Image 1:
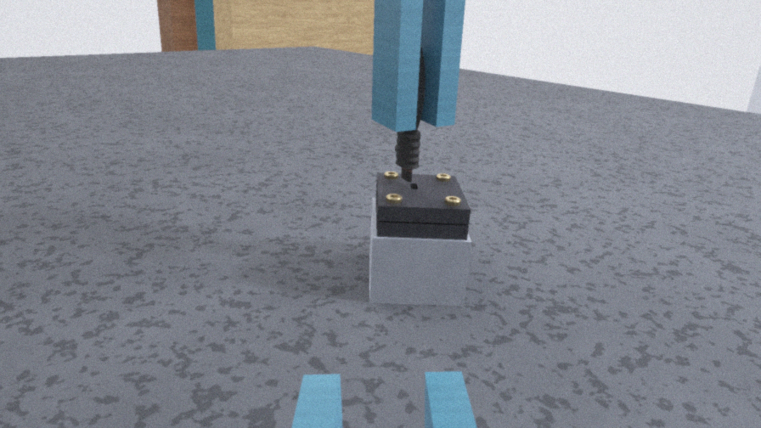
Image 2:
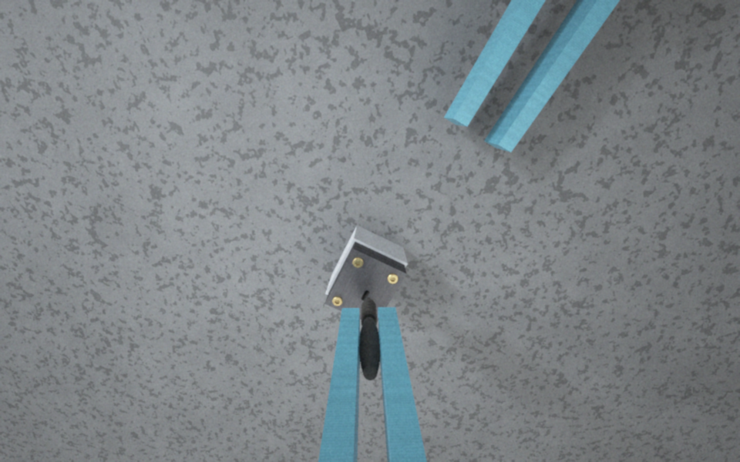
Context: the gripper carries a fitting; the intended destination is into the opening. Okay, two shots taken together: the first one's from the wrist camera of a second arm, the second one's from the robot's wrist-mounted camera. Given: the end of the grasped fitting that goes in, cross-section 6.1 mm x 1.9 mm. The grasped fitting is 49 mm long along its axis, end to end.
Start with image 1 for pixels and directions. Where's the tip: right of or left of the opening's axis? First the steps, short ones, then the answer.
Tip at [406, 179], opening at [413, 186]
Gap along the axis ≈ 2.1 mm
Pushed straight in, it lands at [405, 184]
Its miss has a component of 8.1 px left
Scale that way ≈ 2.64 px/mm
Offset = 8.1 / 2.64 = 3.1 mm
So: Left
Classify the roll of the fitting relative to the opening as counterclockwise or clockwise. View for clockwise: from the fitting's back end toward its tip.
Counterclockwise
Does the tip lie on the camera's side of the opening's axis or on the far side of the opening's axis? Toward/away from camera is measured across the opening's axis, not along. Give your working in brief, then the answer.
Image 1: tip at [406, 179], opening at [413, 186]
Image 2: tip at [368, 302], opening at [365, 295]
Let g be the gap along the axis, d the offset away from image 1's camera, and s the offset to the right in image 1
s ≈ -3.1 mm
In image 1 it looks 2.4 mm out along the axis: 0.95 g + 0.32 d = 2.4
In image 2 it looks 3.4 mm out along the axis: 0.53 g + 0.75 d - 0.4 s = 3.4
Solving: g = 2.0 mm, d = 1.4 mm
So: Far side
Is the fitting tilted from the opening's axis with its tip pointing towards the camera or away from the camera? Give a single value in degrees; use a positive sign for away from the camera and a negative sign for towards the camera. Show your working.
If it were straight, the fitting would be seen about 72° from end-on
It's seen about 69° from end-on
Its back end leans 72 - 69 = 3° towards the camera, so its tip points away from the camera
So: +3
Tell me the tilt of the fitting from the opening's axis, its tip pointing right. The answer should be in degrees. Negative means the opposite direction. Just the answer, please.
+1
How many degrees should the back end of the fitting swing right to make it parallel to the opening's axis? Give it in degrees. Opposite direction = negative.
+1
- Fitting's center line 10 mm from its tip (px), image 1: [407, 154]
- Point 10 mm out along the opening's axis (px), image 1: [415, 160]
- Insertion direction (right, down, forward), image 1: [-0.05, 0.93, 0.37]
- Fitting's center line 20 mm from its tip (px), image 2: [369, 324]
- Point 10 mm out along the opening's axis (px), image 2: [364, 306]
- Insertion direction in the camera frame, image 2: [0.03, -0.31, 0.95]
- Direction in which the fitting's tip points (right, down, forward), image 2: [-0.01, -0.28, 0.96]
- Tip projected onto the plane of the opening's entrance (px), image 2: [368, 300]
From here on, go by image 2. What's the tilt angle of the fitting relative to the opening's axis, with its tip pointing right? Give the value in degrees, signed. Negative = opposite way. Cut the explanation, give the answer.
-2
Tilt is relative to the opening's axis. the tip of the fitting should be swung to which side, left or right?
right
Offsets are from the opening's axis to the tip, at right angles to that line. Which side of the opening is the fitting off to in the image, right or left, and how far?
Right, 2.0 mm
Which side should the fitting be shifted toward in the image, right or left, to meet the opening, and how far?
Left, 2.0 mm
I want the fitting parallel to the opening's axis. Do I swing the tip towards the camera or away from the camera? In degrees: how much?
2° towards
